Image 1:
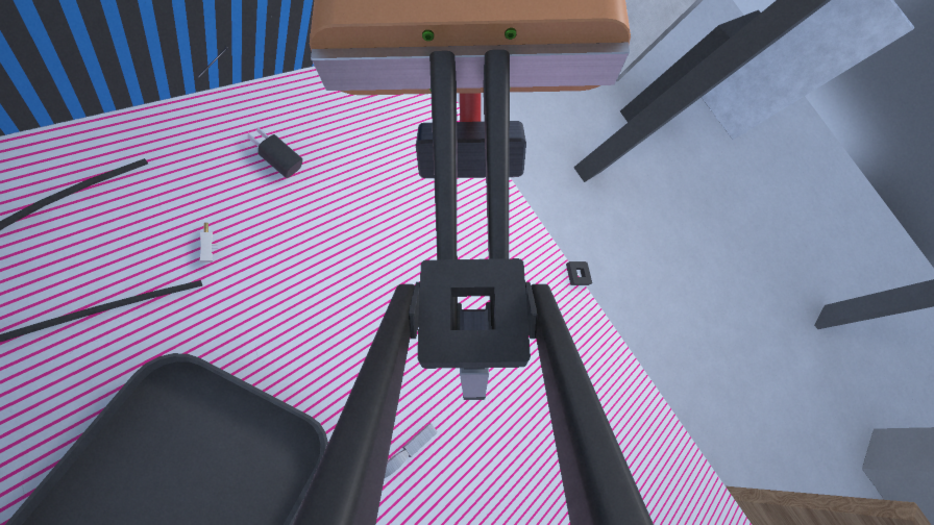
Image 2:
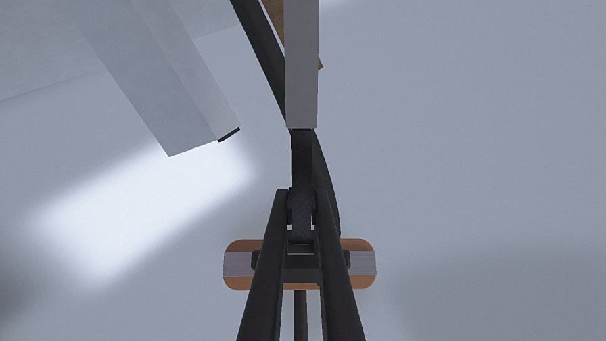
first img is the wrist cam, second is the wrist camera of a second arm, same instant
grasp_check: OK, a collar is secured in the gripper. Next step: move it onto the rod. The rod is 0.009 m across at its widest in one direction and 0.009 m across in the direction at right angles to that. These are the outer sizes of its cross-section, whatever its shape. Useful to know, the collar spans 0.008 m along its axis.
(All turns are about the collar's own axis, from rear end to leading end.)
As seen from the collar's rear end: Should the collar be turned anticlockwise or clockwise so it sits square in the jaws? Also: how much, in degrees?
1° clockwise
